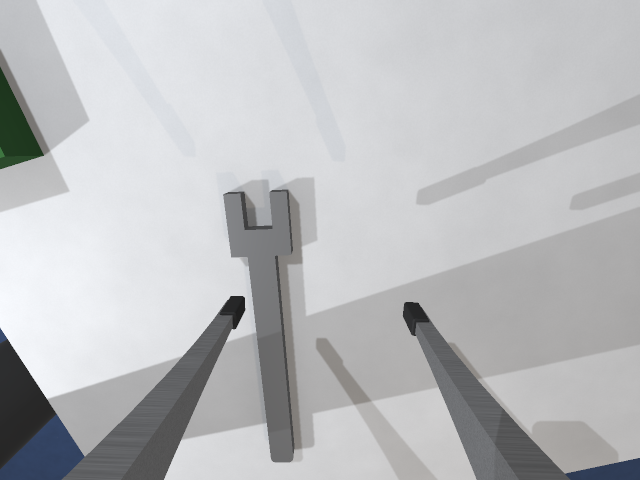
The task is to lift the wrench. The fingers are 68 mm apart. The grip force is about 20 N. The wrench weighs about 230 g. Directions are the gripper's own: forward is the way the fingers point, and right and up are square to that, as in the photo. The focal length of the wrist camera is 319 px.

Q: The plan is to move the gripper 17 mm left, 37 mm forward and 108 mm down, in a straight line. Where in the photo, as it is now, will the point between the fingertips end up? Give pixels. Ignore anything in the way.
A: (291, 431)

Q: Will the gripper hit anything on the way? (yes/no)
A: no

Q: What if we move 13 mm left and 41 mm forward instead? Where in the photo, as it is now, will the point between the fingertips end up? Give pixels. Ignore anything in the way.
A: (300, 270)

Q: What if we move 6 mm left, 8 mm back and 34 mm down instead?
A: (306, 385)
